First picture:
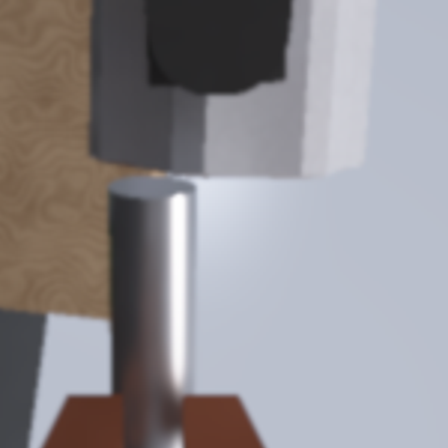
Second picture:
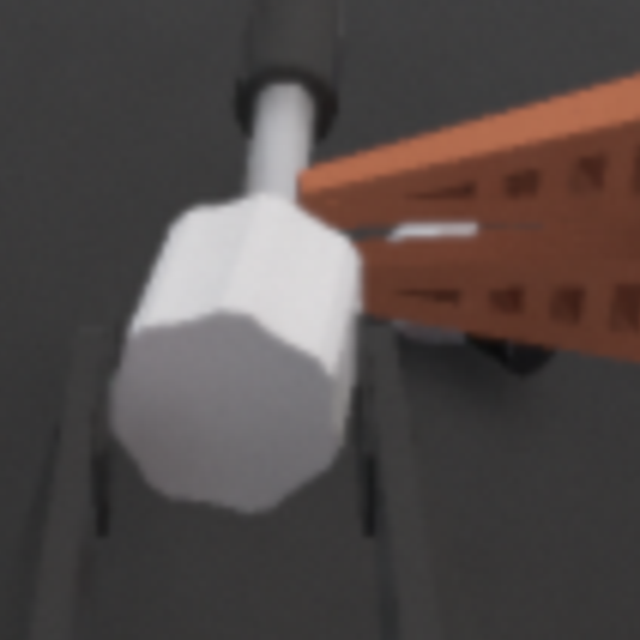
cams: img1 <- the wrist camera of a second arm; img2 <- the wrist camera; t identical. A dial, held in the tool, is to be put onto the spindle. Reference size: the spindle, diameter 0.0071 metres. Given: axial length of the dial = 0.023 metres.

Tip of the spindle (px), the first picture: [152, 186]
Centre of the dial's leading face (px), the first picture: [224, 157]
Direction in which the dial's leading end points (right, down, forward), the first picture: [-0.04, 0.94, 0.34]
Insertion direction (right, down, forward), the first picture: [-0.01, 0.91, 0.42]
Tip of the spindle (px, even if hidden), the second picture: [257, 325]
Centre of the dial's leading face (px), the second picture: [259, 290]
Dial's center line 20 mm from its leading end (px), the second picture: [226, 397]
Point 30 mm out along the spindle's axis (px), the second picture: [234, 505]
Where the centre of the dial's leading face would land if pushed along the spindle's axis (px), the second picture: [261, 278]
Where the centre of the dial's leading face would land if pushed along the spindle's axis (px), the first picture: [223, 187]
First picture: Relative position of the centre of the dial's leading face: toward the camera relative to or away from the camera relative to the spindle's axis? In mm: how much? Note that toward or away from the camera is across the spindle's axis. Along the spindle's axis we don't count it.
Away, 0.1 mm
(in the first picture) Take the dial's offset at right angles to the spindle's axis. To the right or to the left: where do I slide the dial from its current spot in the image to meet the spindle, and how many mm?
To the left, 5.7 mm
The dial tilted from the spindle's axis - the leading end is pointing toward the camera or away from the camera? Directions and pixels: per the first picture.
Toward
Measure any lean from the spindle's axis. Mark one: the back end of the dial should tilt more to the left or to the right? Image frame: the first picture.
left
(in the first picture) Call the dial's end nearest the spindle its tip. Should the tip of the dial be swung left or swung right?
It should be swung right.
